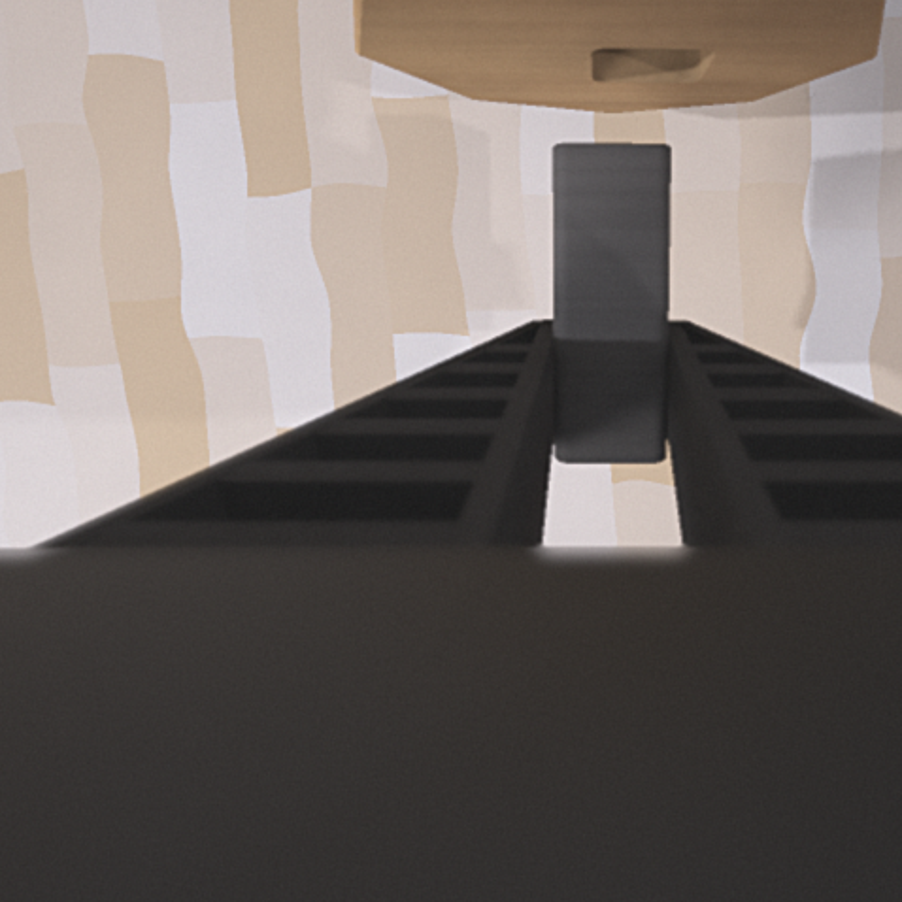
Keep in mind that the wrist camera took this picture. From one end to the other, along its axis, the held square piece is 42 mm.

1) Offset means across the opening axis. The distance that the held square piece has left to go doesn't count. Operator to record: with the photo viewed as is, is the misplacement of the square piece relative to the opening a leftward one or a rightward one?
Leftward
